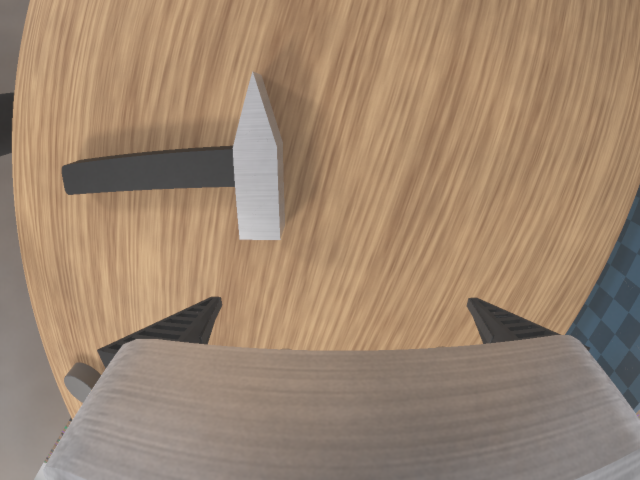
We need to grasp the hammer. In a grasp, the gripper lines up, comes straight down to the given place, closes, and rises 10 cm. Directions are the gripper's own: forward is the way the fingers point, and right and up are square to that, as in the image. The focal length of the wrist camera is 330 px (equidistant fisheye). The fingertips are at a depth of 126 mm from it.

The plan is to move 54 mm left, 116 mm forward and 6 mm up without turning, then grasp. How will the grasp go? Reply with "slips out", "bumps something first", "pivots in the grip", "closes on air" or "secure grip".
secure grip

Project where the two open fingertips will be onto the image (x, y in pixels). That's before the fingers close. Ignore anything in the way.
[197, 202] and [332, 201]

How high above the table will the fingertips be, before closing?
8 mm
